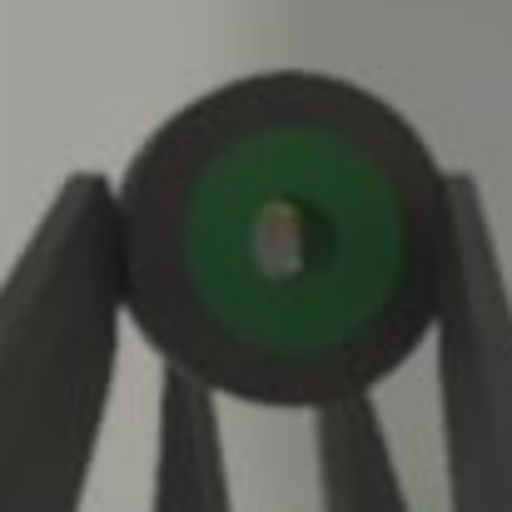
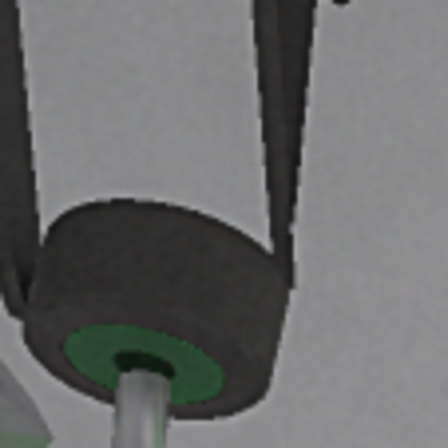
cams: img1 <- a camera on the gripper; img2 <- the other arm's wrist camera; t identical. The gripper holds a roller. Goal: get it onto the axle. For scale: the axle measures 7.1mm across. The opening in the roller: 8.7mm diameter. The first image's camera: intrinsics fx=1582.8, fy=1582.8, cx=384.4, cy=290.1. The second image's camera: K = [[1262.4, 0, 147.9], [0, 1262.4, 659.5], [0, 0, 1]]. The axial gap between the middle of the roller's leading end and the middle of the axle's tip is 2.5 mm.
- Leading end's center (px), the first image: (265, 241)
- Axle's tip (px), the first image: (266, 246)
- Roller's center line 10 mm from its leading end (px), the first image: (287, 240)
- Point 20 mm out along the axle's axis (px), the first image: (281, 249)
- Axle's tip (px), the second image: (143, 382)
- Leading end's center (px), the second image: (143, 366)
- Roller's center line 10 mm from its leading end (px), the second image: (160, 298)
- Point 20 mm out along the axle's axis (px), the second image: (154, 243)
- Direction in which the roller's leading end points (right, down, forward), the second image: [-0.22, 0.95, -0.20]
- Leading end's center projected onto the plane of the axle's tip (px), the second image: (142, 384)
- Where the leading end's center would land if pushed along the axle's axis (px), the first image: (263, 241)

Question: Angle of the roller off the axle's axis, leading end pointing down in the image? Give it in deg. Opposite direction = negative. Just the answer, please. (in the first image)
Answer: 1

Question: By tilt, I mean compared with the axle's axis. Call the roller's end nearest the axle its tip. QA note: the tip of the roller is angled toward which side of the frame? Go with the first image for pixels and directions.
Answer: Left

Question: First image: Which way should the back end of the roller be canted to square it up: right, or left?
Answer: It should be canted left.
